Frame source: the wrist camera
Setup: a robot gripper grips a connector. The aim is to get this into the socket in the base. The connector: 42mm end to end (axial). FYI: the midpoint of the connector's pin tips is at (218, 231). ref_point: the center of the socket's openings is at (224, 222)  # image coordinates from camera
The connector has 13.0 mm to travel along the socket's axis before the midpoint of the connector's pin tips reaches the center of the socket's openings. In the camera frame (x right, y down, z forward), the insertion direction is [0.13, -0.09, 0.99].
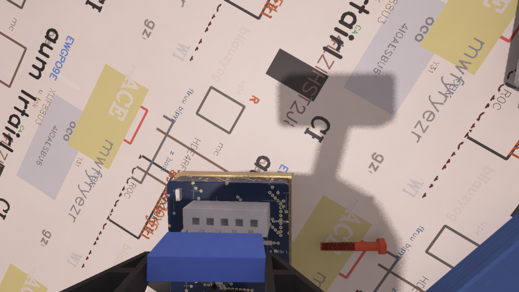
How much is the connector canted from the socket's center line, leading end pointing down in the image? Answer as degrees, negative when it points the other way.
4

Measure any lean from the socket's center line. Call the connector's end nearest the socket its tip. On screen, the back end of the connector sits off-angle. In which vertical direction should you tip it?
Down

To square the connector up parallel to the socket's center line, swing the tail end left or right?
Left

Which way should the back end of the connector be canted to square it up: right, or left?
It should be canted left.

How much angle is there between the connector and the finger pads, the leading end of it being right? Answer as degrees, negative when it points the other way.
-2

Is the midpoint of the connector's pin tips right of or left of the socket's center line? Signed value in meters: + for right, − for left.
0.0002

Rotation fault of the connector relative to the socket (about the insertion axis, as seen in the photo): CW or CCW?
CW

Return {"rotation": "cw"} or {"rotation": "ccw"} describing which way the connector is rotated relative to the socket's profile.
{"rotation": "cw"}

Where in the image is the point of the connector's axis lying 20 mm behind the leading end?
(213, 246)

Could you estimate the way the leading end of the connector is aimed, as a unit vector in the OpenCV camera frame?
[-0.05, -0.02, 1.00]

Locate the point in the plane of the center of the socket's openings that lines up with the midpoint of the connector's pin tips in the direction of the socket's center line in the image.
(224, 222)

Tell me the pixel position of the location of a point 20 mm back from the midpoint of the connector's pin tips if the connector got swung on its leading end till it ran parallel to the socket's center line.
(205, 249)

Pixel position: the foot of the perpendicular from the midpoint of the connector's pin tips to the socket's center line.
(217, 231)

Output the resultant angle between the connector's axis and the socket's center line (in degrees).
11
